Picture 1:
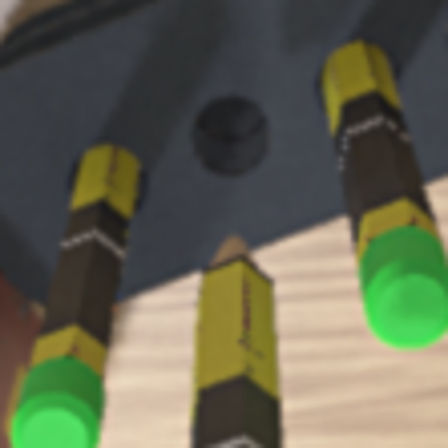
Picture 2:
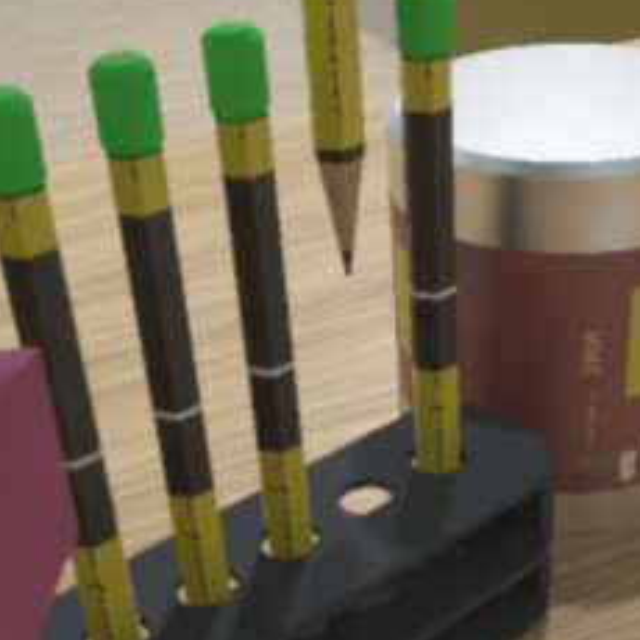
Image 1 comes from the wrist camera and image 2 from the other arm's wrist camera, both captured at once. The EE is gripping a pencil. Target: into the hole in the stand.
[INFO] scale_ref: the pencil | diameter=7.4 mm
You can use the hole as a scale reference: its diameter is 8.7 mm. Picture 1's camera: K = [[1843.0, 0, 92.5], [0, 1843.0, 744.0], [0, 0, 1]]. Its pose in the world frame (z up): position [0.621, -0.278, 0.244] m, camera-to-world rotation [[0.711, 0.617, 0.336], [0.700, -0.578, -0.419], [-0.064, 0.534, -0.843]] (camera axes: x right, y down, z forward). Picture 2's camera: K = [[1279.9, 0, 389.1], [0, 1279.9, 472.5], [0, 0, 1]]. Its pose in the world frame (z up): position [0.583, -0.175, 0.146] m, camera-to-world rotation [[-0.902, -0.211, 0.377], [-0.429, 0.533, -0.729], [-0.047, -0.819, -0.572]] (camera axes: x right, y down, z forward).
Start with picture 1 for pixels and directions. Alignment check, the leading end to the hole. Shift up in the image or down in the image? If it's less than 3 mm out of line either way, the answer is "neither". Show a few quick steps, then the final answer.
Leading end at [234, 235], hole at [230, 136]
Gap along the axis ≈ 37.3 mm
Pushed straight in, it lands at [234, 136]
Its miss has a component of 0.1 px down in the image
Scale that way ≈ 9.05 px/mm
Offset = 0.1 / 9.05 = 0.0 mm
=> neither
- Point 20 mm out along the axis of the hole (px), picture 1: [230, 185]
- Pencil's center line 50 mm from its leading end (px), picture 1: [235, 440]
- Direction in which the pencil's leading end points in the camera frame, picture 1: [0.06, -0.53, 0.84]
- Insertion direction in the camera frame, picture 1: [0.06, -0.53, 0.84]
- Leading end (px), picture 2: [348, 276]
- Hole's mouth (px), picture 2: [366, 495]
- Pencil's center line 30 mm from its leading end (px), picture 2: [332, 56]
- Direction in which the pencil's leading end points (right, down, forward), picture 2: [0.05, 0.82, 0.57]
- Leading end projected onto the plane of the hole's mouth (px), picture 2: [364, 495]
